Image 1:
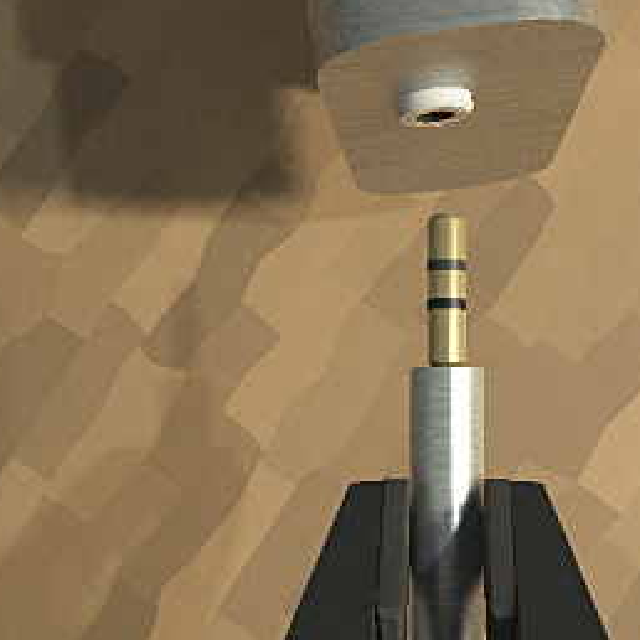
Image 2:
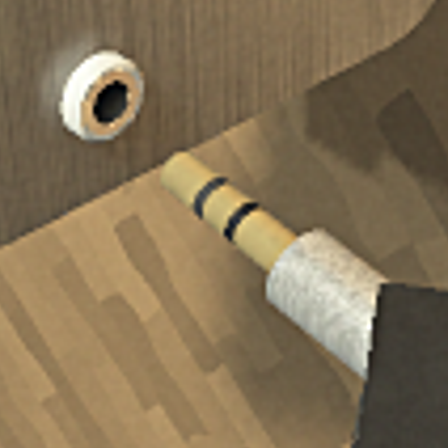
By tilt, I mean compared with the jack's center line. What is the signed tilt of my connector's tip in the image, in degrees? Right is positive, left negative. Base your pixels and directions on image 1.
7°

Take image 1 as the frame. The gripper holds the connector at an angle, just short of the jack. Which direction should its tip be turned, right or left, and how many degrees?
Left, 7 degrees

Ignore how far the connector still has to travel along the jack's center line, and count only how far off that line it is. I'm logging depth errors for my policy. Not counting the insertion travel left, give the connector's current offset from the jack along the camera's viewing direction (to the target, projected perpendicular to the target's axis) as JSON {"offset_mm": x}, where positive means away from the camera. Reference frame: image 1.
{"offset_mm": -2.0}
